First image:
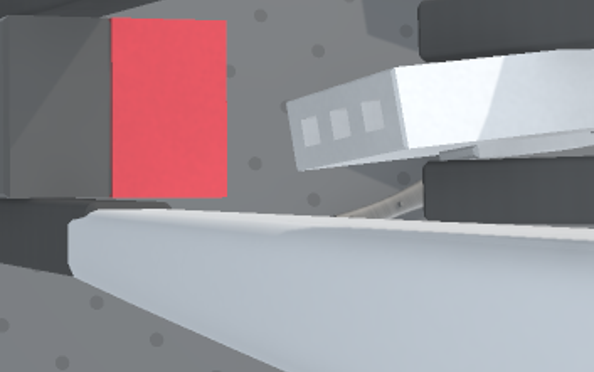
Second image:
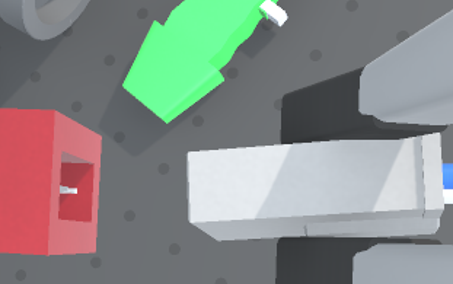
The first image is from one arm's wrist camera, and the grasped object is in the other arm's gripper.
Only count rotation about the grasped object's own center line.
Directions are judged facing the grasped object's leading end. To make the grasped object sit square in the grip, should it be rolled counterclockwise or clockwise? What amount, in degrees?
Clockwise, 5°
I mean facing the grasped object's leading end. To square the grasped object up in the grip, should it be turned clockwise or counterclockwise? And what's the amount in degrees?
Clockwise, 5°
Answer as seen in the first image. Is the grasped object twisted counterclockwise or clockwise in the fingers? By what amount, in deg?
Counterclockwise, 5°
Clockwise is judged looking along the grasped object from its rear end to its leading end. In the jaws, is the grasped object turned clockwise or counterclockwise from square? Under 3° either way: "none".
Clockwise
